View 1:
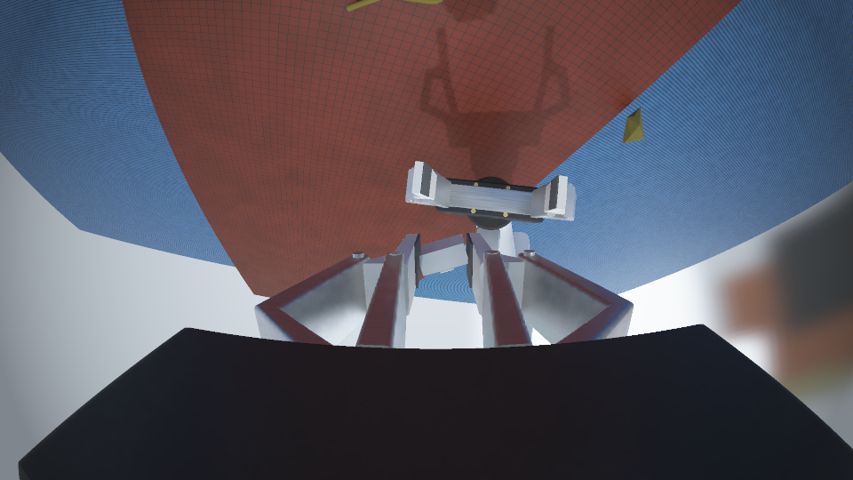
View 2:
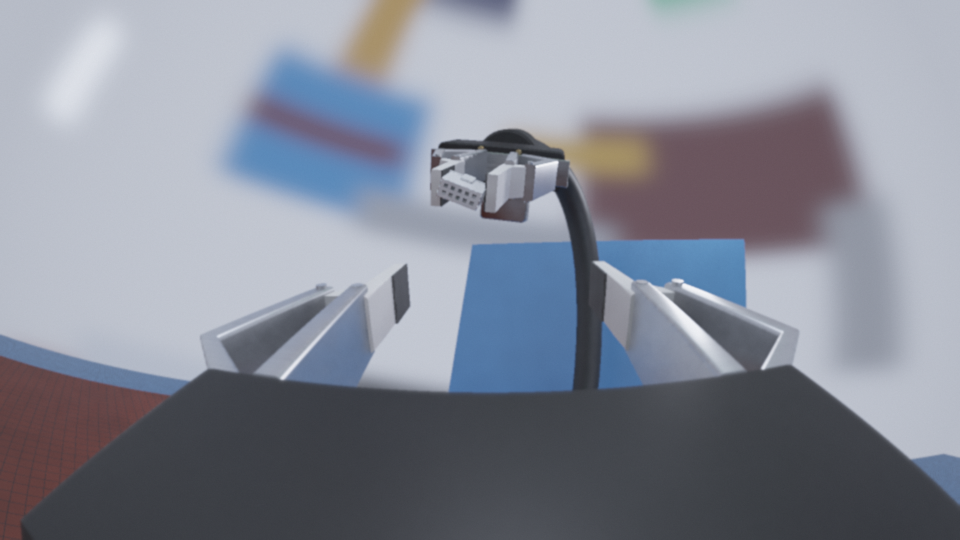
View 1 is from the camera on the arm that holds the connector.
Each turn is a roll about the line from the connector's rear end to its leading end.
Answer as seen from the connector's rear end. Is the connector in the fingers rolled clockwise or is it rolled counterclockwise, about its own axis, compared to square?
Counterclockwise
